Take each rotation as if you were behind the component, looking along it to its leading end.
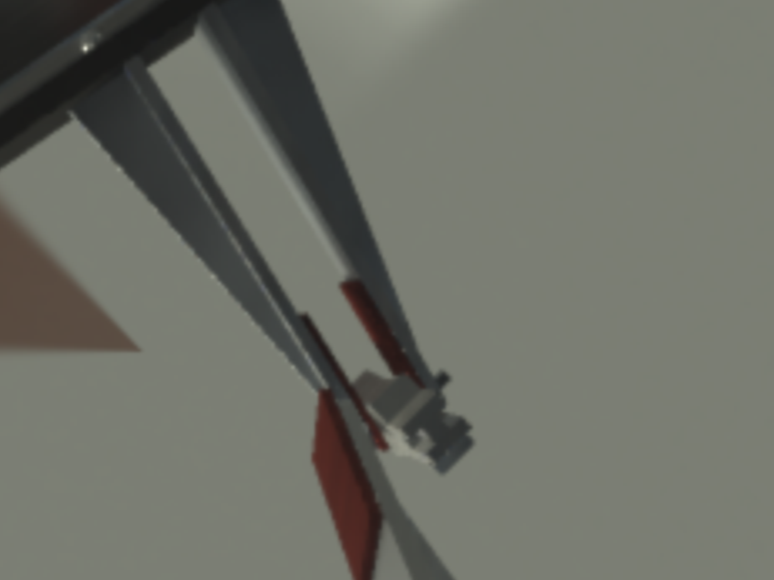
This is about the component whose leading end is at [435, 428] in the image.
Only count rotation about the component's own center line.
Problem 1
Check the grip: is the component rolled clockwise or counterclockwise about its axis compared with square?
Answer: Clockwise
